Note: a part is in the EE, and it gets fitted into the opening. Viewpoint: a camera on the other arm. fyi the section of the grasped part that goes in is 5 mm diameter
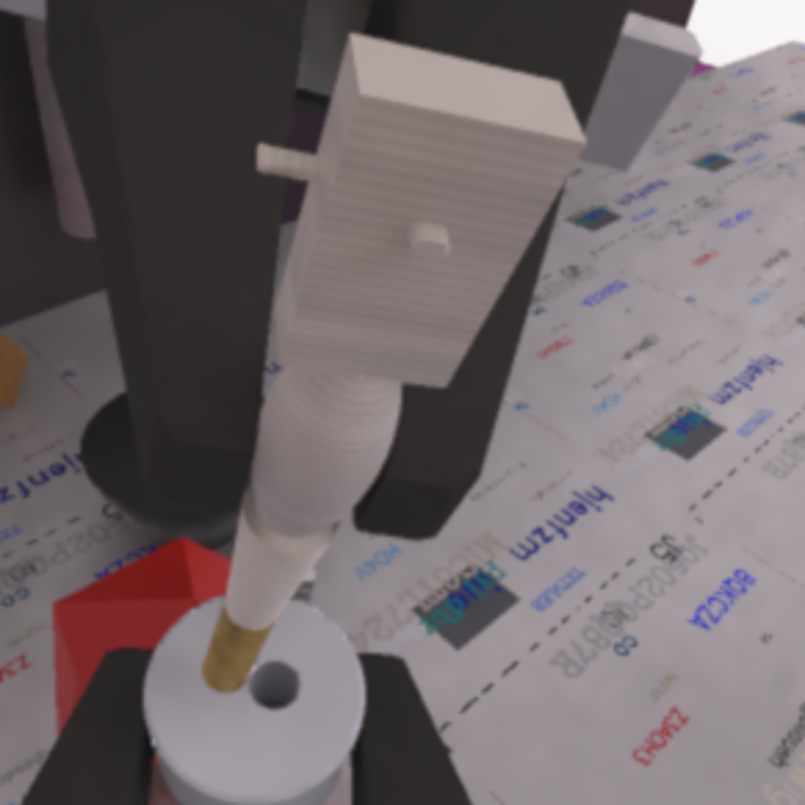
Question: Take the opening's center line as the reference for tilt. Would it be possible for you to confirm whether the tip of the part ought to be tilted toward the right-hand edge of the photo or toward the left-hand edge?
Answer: It ought to be tilted toward the right-hand edge.
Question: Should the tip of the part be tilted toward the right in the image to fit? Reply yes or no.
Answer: yes
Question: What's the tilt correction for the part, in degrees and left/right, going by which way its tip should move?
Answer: 10° right
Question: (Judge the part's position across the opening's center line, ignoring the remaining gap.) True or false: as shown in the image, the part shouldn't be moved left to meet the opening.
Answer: True
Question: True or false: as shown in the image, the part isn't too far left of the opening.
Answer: False
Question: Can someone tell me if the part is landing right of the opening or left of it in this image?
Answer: It's landing left of it.
